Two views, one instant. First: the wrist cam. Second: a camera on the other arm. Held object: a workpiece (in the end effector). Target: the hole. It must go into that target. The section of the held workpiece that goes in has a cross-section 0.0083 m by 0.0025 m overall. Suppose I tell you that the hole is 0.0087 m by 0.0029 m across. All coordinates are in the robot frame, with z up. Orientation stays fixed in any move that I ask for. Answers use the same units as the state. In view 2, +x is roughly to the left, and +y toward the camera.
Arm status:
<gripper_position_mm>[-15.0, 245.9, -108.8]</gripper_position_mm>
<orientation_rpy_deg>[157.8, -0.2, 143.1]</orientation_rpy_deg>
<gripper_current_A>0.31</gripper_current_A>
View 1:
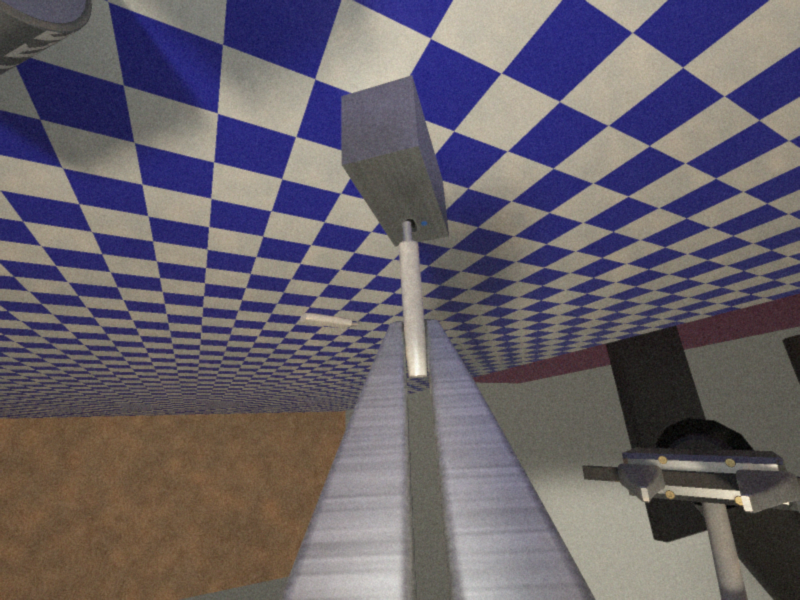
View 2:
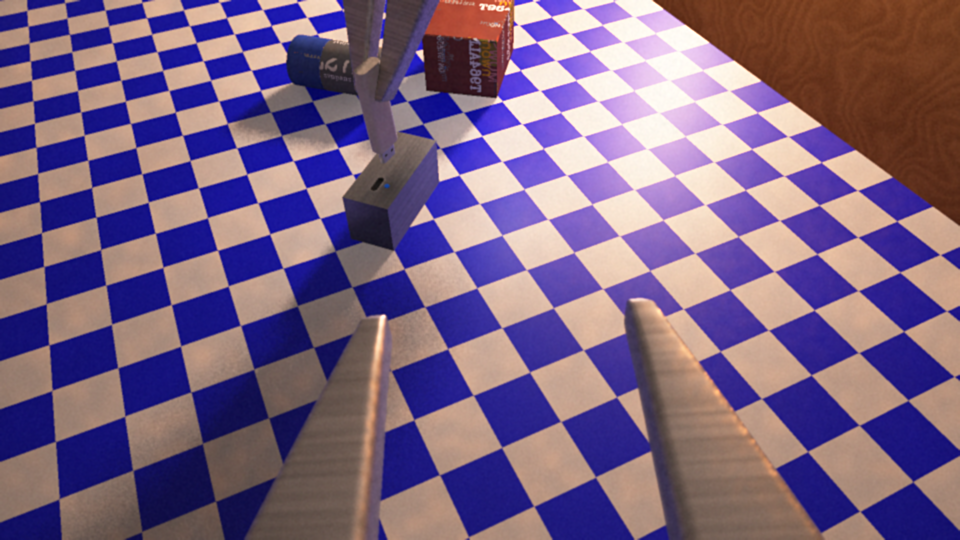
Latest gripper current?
0.31 A
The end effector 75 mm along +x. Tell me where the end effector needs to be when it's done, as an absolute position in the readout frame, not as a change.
[60.0, 245.9, -108.8]
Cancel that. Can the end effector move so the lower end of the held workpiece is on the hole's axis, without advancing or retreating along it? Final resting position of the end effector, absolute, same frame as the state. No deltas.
[-10.4, 254.8, -108.8]
